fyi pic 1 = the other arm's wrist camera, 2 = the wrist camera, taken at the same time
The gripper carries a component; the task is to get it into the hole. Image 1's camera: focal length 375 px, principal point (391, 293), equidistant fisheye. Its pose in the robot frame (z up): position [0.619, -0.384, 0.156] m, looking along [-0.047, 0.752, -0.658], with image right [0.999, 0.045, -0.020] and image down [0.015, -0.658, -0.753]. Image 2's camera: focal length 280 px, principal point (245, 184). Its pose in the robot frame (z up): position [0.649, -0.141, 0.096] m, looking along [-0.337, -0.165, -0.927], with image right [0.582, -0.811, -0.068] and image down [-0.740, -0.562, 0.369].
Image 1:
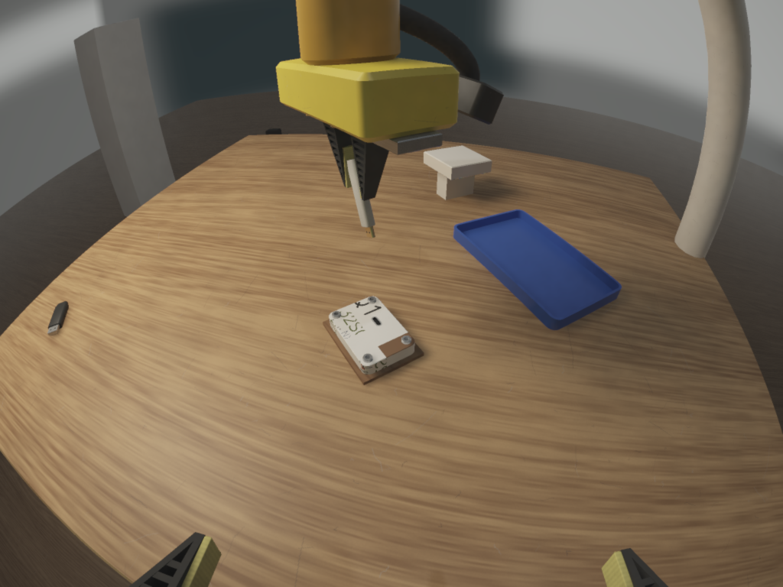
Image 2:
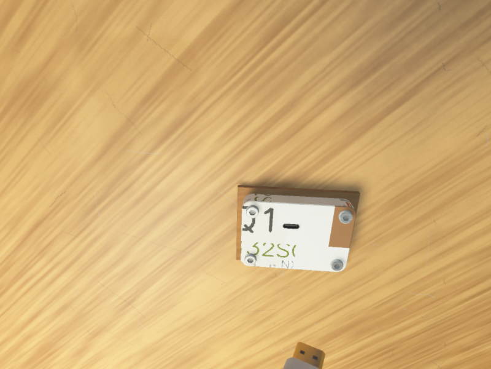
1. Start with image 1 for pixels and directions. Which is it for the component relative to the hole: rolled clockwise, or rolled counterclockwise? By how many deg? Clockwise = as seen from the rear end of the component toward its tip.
counterclockwise, 0.8°
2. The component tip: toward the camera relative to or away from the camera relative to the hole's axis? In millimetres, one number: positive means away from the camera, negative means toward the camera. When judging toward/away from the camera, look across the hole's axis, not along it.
0
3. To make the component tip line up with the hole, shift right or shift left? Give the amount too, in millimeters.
0 mm
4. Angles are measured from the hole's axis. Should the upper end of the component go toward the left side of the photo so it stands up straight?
No
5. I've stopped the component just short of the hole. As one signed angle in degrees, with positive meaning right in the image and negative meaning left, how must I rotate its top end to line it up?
9.6°
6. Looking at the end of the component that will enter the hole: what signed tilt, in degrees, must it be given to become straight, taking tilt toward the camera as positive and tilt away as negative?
-19.8°
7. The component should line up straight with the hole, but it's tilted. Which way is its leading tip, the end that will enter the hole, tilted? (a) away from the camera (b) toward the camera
b
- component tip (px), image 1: (371, 237)
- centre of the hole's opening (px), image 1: (376, 321)
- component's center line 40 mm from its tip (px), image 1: (355, 171)
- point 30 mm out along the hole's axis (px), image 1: (374, 289)
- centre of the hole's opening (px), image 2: (291, 226)
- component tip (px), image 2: (311, 348)
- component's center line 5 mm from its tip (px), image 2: (306, 363)
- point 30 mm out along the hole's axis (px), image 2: (296, 261)
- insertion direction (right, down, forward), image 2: [0.07, -0.37, 0.93]
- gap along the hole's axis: 71 mm
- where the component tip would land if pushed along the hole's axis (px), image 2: (291, 226)
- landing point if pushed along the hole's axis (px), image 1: (376, 321)
